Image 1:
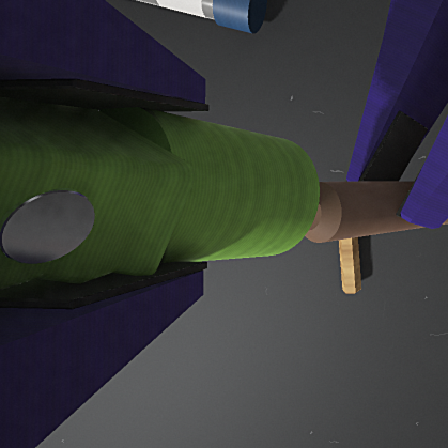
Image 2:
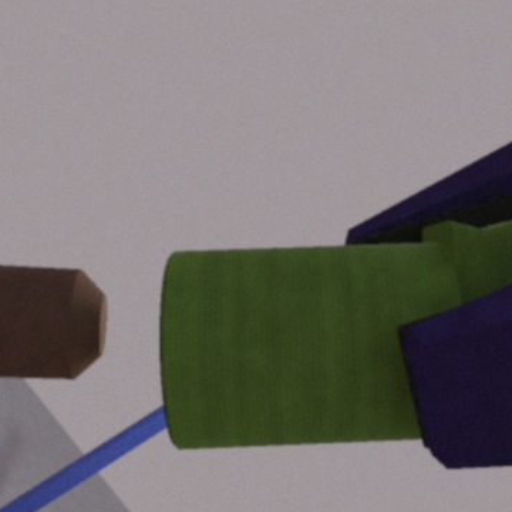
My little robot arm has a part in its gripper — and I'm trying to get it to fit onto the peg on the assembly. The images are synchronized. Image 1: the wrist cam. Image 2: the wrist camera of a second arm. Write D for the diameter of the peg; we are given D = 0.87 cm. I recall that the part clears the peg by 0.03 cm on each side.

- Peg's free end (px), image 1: [308, 212]
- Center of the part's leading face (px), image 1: [271, 196]
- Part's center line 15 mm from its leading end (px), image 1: [166, 188]
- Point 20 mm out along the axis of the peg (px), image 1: [161, 223]
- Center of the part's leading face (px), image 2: [175, 349]
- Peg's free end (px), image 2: [103, 325]
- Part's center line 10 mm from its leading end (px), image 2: [304, 344]
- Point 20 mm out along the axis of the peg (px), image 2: [349, 335]
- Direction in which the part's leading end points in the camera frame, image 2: [-1.00, 0.03, -0.03]
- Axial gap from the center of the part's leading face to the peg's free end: 5.7 mm
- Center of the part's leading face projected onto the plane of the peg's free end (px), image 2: [99, 346]
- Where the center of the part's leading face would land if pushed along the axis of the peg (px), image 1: [305, 194]
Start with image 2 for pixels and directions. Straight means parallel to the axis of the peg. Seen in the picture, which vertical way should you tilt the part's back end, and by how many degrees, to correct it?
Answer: Down, 4°
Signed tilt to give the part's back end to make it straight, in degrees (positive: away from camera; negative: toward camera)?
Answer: +8°
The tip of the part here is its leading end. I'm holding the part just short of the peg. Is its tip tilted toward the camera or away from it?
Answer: Away from the camera.
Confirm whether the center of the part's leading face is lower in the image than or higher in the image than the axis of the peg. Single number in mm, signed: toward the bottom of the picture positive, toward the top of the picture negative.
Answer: 1.7
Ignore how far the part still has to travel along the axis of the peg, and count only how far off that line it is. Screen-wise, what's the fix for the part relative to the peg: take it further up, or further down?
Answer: Take it further up on the screen.
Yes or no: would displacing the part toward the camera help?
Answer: No
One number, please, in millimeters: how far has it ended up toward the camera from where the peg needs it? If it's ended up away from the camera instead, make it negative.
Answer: +1.9 mm
